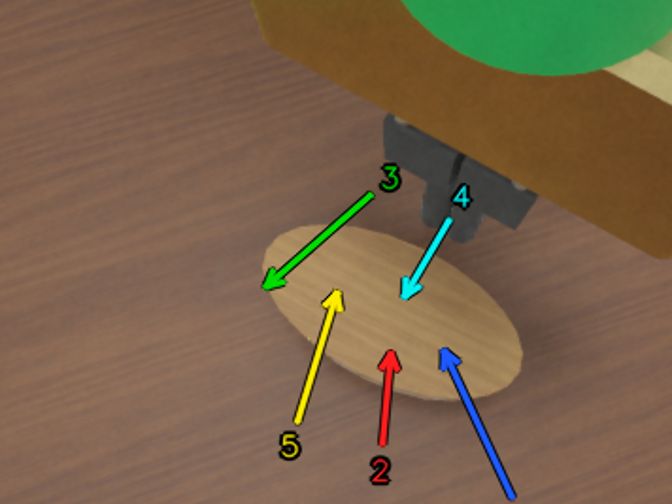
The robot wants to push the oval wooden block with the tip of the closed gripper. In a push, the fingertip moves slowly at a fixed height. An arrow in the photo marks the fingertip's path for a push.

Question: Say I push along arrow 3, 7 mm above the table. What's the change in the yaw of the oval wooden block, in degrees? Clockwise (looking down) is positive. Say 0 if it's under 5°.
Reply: -25
